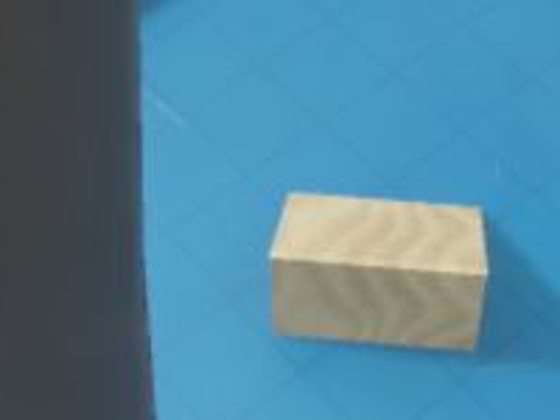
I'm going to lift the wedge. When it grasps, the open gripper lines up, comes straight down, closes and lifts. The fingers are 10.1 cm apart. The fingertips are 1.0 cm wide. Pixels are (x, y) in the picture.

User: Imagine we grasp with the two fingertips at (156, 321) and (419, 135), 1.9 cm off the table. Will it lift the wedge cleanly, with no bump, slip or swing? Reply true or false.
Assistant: false
